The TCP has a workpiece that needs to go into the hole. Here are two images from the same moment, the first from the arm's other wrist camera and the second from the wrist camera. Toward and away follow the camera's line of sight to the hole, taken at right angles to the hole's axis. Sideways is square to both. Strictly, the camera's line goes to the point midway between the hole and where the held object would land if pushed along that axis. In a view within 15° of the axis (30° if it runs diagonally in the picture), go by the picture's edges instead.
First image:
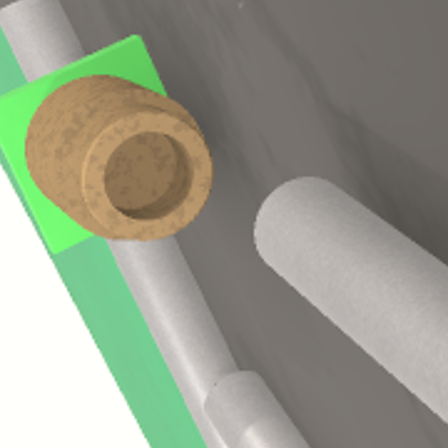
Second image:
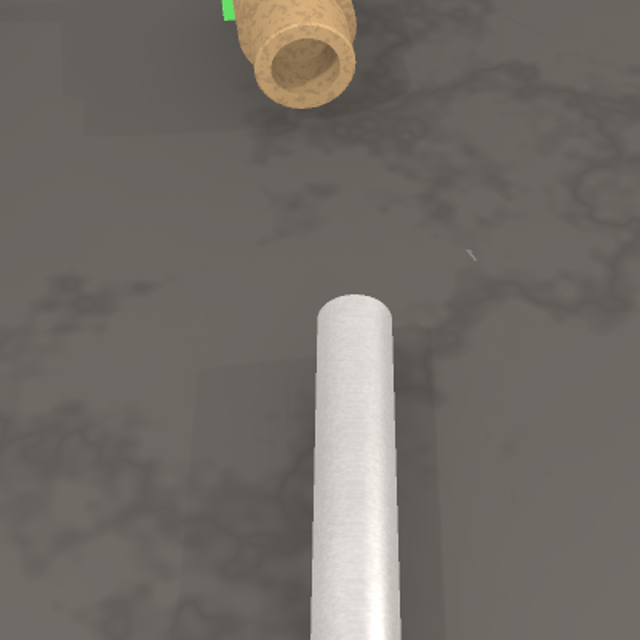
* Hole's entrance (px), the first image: (149, 176)
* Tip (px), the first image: (303, 225)
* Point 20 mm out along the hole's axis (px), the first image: (181, 195)
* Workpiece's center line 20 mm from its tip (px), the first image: (366, 276)
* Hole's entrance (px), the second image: (305, 68)
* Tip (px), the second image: (354, 320)
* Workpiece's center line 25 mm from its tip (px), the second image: (355, 441)
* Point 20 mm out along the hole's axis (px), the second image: (319, 134)
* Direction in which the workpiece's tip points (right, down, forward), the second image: [-0.02, -0.78, 0.62]
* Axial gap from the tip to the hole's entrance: 61.9 mm
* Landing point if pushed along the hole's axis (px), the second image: (307, 91)
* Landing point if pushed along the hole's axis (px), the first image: (181, 159)

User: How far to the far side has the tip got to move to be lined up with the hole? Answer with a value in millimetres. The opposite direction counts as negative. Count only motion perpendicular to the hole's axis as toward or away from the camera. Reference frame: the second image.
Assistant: -5.2

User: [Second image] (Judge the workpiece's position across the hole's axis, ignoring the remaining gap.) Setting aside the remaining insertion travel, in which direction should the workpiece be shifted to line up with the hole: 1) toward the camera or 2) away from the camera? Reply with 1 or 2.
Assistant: 1

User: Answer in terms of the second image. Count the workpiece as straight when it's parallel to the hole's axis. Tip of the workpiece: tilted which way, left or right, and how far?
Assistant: 8.4° to the right

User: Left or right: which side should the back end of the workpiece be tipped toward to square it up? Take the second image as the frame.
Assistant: Right
